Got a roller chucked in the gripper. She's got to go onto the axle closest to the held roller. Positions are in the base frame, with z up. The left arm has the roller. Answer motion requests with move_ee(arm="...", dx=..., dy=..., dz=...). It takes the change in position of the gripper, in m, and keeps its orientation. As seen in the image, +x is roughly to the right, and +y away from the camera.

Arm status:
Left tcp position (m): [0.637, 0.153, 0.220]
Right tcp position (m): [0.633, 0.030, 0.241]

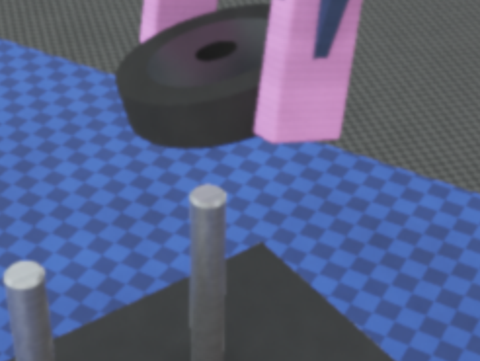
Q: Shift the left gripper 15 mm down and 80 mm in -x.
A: move_ee(arm="left", dx=-0.080, dy=0.000, dz=-0.015)

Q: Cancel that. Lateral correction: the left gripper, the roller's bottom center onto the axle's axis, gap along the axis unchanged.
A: move_ee(arm="left", dx=-0.005, dy=0.001, dz=0.000)
